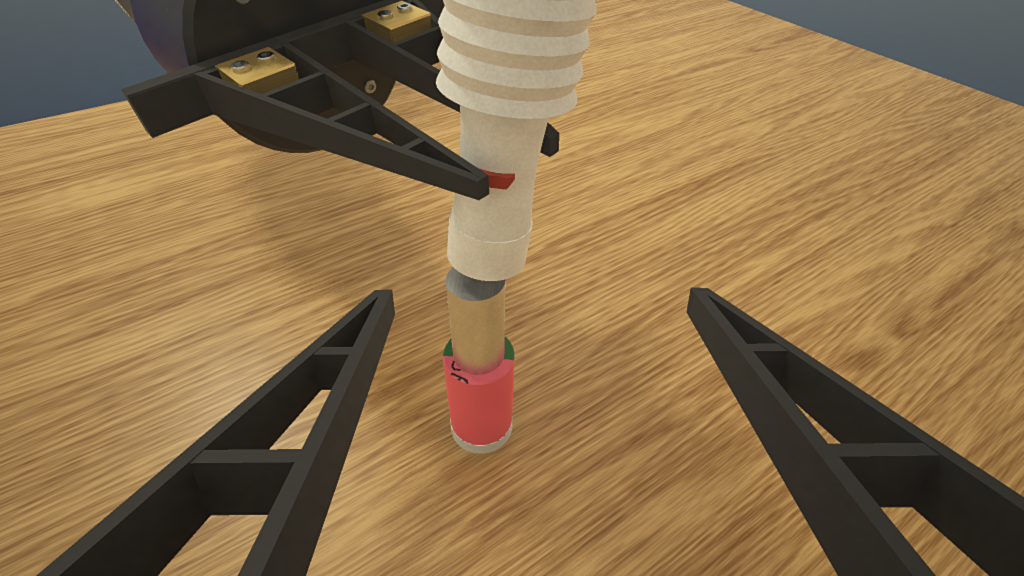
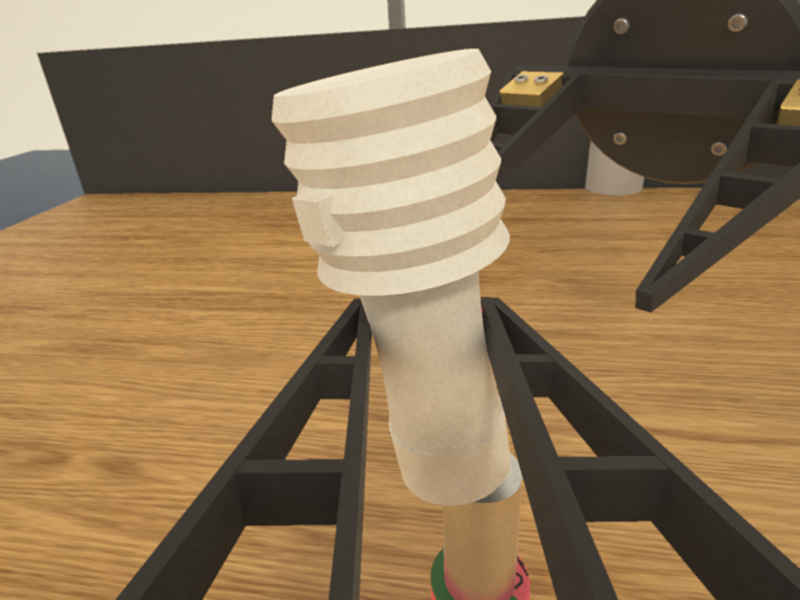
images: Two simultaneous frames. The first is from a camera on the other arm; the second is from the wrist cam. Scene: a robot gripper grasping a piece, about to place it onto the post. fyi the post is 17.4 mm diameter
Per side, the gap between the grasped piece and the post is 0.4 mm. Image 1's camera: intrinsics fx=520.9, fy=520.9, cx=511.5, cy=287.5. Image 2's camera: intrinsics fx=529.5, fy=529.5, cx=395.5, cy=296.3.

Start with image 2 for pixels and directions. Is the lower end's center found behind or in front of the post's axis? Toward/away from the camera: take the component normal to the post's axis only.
In front
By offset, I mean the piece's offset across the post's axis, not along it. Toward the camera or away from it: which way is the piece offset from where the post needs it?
Toward
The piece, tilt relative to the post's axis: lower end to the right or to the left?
Right
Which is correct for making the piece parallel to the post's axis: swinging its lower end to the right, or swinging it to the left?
Left
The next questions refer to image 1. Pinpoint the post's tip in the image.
(475, 279)
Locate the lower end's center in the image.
(486, 256)
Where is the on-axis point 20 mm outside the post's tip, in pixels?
(473, 225)
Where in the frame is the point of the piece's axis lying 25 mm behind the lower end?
(496, 180)
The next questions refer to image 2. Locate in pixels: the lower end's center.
(455, 462)
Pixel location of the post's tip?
(481, 470)
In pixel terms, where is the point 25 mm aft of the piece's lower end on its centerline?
(435, 364)
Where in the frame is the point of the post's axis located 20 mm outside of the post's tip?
(482, 396)
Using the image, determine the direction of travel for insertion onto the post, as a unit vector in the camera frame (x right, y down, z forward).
[0.06, 0.89, 0.46]
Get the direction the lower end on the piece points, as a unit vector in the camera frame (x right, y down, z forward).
[0.20, 0.88, 0.44]
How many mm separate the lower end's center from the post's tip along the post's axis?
4.4 mm
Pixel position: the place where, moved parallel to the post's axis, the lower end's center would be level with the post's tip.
(455, 477)
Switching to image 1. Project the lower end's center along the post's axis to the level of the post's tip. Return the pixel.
(486, 267)
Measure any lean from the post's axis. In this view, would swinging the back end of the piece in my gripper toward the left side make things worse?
No
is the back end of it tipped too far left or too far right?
right
